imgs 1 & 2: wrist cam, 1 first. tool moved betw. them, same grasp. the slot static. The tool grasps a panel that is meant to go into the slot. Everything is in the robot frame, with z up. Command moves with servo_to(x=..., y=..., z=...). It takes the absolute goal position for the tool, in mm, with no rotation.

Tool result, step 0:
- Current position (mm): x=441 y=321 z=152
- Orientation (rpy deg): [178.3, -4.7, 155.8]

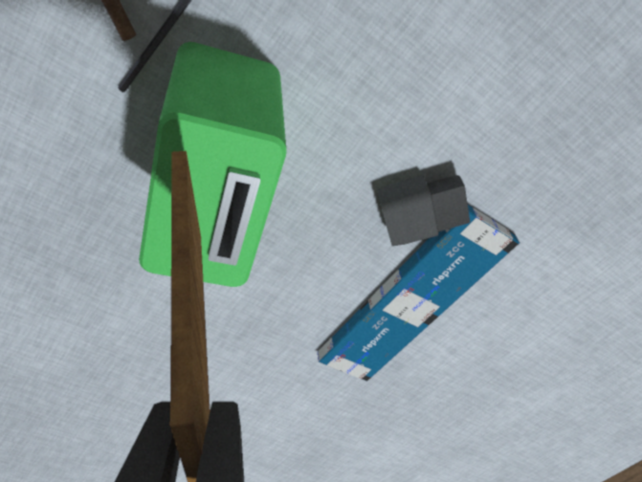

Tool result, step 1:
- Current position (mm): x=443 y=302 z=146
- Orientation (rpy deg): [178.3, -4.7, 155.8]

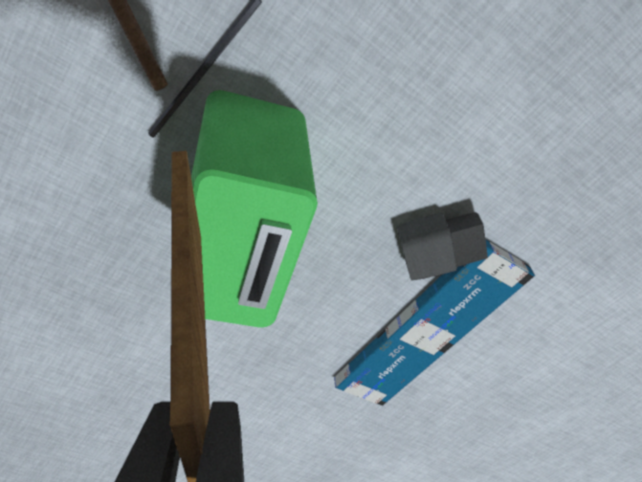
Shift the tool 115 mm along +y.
servo_to(x=443, y=417, z=146)
